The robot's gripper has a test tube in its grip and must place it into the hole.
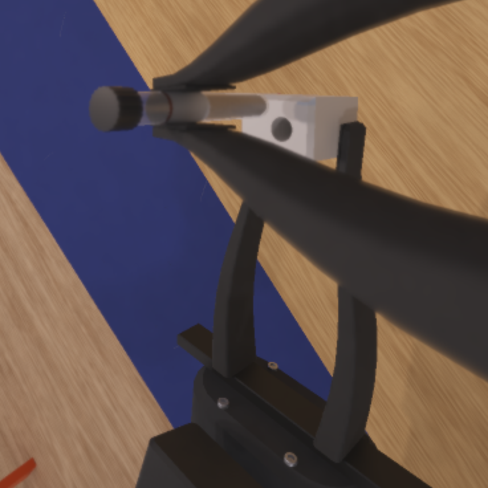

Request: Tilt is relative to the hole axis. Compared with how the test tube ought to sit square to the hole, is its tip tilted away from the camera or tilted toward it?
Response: Away from the camera

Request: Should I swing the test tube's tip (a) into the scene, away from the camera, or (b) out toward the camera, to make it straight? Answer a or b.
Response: b

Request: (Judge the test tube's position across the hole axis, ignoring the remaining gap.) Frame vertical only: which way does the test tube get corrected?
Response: Toward the bottom

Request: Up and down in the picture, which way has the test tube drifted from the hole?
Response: Up
